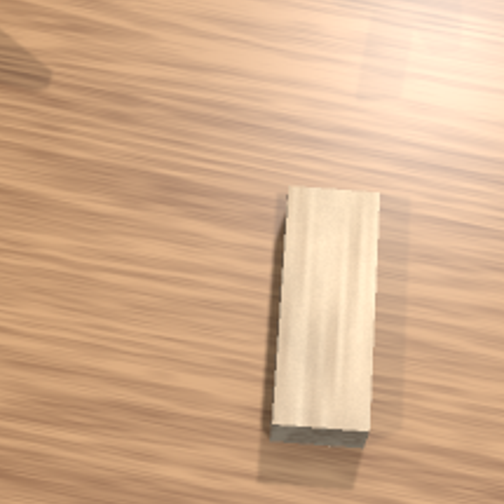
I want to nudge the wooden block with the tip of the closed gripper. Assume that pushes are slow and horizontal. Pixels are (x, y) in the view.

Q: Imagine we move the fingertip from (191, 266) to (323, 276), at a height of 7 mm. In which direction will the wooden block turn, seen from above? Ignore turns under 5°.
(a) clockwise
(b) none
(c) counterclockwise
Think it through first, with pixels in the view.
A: In the view, it goes mostly right.
The center of mass is at (325, 315).
The push's line passes above the center of mass.
Pushing right, above the center of mass, turns it clockwise.
Answer: a
